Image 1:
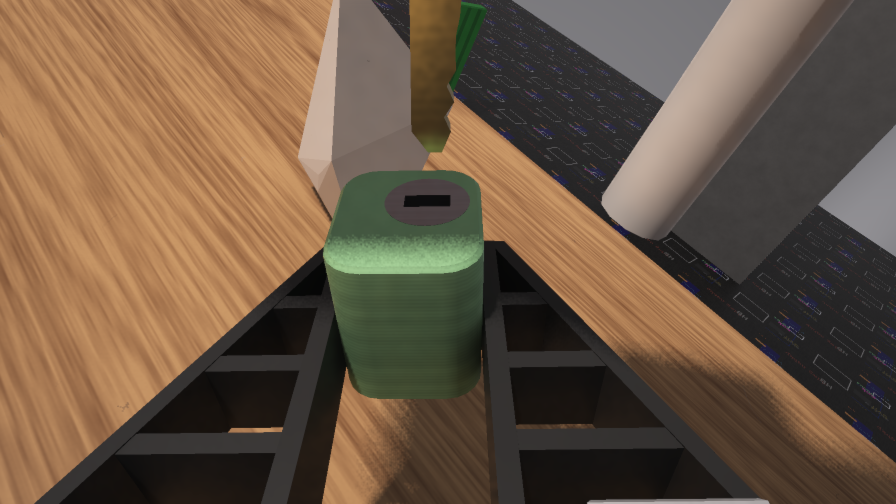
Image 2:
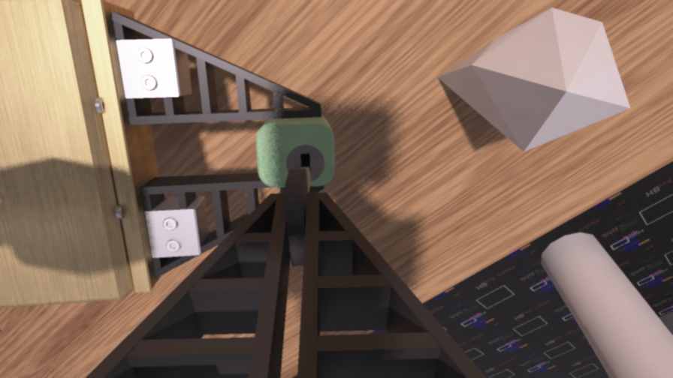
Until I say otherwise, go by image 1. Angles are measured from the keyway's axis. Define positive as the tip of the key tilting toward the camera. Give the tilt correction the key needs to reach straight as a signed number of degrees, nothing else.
3.1
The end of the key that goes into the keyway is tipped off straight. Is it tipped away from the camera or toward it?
away
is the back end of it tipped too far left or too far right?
right
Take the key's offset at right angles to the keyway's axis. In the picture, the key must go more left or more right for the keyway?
More left
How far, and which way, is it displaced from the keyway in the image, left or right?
1.4 mm right
